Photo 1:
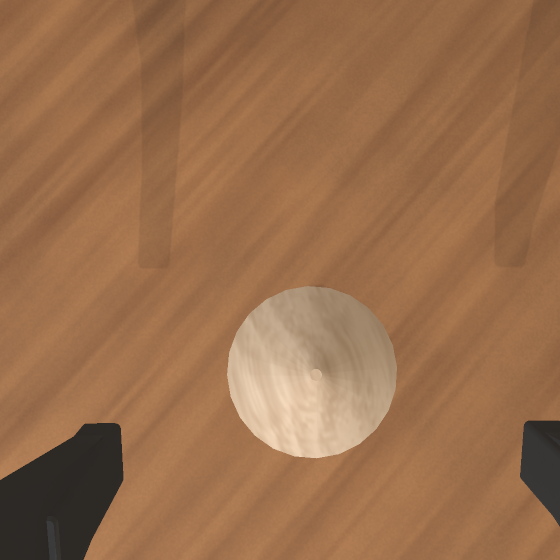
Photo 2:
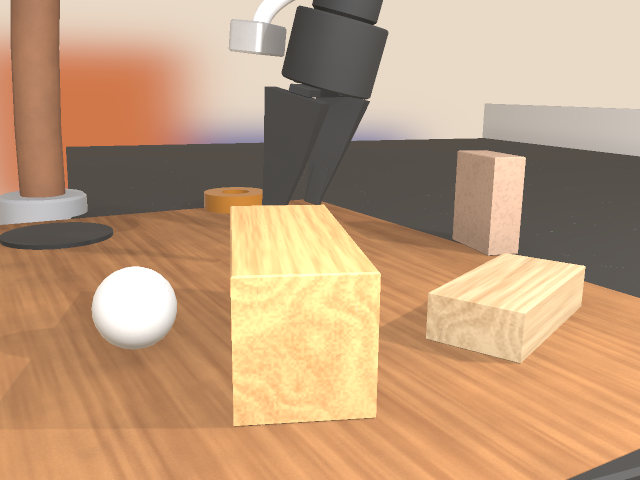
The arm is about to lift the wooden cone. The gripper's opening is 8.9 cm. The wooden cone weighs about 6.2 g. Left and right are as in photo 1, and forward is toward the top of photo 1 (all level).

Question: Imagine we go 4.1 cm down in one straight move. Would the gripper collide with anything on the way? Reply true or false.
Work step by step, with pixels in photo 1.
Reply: Path of the gripper's tip: (322, 451) to (310, 421)
Height above the table: 3.5 cm to -0.6 cm
After 3.4 cm, a finger hits the table at (132, 448).
Answer: true
